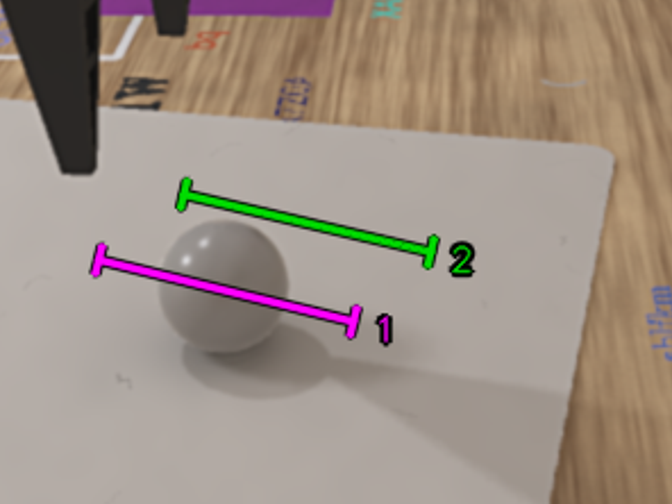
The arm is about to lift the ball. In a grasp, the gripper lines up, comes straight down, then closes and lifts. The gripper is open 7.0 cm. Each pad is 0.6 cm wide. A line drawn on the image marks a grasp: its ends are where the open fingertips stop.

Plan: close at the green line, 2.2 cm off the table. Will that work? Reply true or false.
false
